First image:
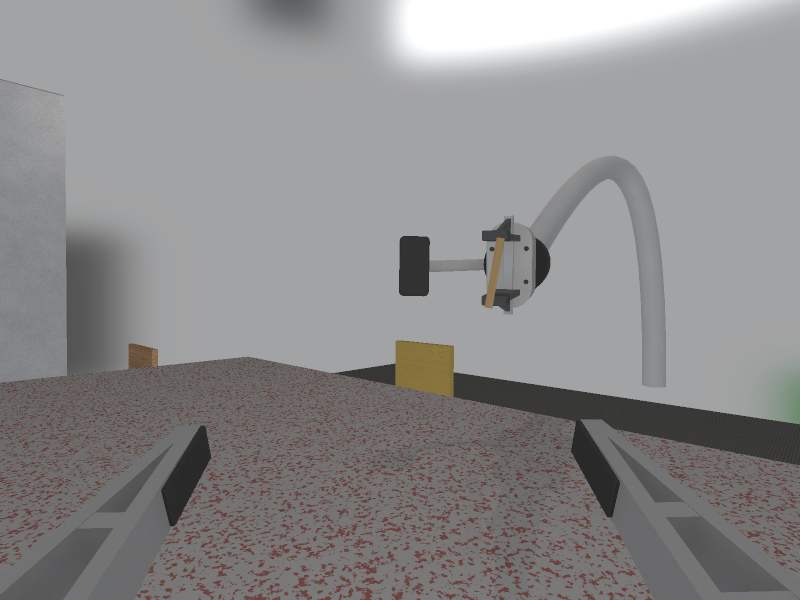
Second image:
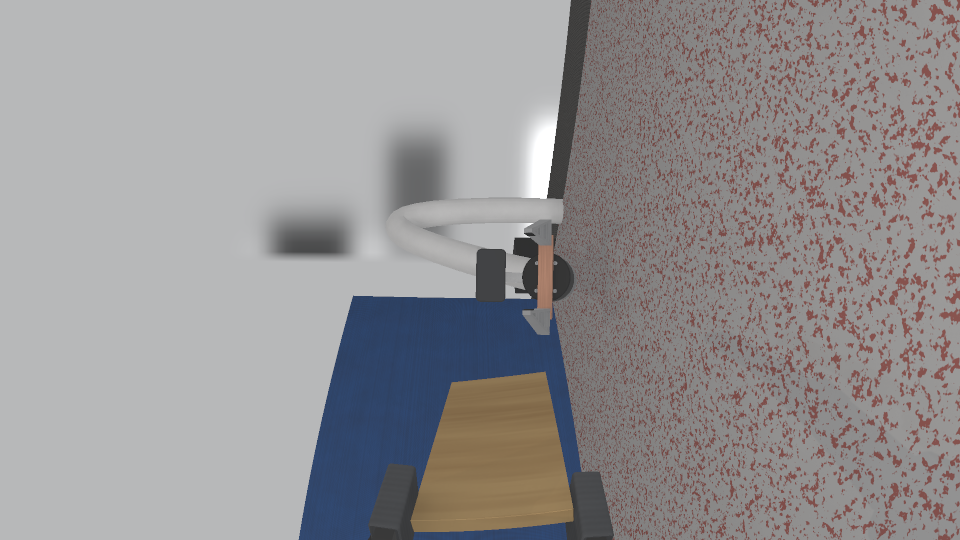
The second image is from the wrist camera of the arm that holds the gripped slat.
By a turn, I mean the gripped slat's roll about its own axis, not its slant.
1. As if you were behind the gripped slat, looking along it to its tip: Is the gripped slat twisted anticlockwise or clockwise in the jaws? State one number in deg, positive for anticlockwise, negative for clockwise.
9.5
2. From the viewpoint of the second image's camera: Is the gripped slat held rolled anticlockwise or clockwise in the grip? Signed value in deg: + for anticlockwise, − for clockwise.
9.5
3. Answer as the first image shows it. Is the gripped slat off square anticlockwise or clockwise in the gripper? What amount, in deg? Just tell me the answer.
clockwise, 9.5°
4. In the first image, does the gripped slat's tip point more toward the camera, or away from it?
toward
